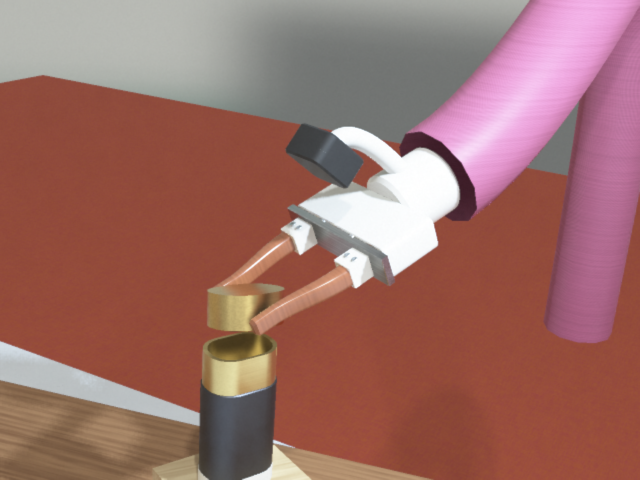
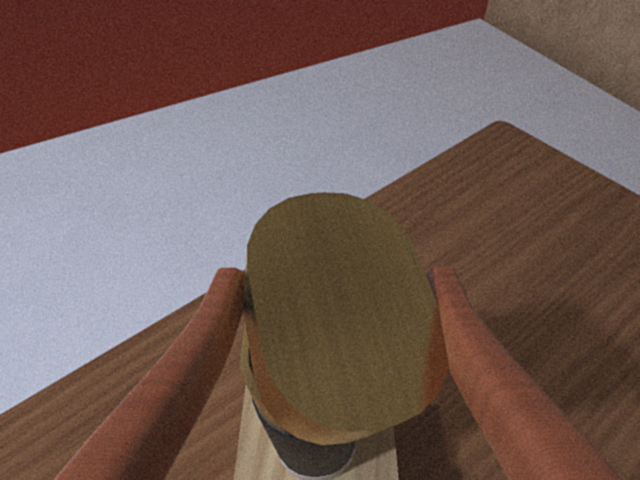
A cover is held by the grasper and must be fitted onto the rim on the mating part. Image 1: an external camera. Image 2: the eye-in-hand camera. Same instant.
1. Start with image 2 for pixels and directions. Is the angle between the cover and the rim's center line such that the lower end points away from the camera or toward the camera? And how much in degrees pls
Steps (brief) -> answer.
Lower end at (324, 330)
20 mm back along its center line: (343, 299)
If it were straight, that would be at (322, 289)
The difference has a component of 10.7 px toward the camera
At about 3.87 px/mm, that's 10.7 / 3.87 = 2.8 mm
Its tail end leans asin(2.8 / 20) = 8° that way, so its lower end points away from the camera
Final answer: away, 8°
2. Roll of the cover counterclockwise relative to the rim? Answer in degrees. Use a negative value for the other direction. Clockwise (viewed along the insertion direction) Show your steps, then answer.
Across its lower end, its midline runs from (248, 343) to (393, 318)
Matched to the rim, that would run from (248, 322) to (396, 336)
So it's rolled about 16° counterclockwise
Final answer: 16
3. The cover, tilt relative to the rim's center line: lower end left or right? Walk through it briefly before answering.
Lower end at (324, 330)
20 mm back along its center line: (343, 299)
If it were straight, that would be at (322, 289)
The difference has a component of 19.3 px right
At about 4.49 px/mm, that's 19.3 / 4.49 = 4.3 mm
Its tail end leans asin(4.3 / 20) = 12° that way, so its lower end points left
Final answer: left
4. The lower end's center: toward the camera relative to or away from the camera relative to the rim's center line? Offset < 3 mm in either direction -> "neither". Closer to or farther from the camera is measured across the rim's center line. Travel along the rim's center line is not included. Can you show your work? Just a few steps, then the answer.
Image 2: lower end at (324, 330), rim at (303, 325)
Image 1: lower end at (245, 323), rim at (240, 346)
Let g be the gap along the axis, d the offset away from image 2's camera, and s the offset to the right in image 2
s ≈ 5.7 mm
In image 2 it looks -2.1 mm out along the axis: 0.46 g + 0.89 d - 0.04 s = -2.1
In image 1 it looks 15.2 mm out along the axis: 0.89 g - 0.29 d + 0.37 s = 15.2
Solving: g = 12.0 mm, d = -8.3 mm
Final answer: toward
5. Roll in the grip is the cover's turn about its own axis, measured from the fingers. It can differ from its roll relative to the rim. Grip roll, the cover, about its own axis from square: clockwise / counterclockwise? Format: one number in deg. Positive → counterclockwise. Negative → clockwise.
15
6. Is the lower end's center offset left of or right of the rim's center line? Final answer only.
right
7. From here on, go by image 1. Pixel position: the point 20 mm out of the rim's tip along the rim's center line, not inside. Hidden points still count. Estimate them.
(241, 319)
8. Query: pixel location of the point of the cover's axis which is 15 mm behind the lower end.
(246, 301)
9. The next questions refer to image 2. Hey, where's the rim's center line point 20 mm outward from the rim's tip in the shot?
(298, 289)
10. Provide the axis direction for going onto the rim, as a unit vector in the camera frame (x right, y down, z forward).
[0.03, 0.61, 0.79]
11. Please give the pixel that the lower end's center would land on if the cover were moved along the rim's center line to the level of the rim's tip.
(325, 349)
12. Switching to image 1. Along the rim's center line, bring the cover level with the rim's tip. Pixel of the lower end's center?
(245, 339)
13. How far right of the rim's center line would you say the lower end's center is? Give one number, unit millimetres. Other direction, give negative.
3.1
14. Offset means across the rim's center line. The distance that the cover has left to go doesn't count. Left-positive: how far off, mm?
-3.1 mm
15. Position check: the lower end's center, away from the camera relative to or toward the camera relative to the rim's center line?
away
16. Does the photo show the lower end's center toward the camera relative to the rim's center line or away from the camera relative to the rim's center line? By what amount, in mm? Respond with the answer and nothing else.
away, 9.6 mm
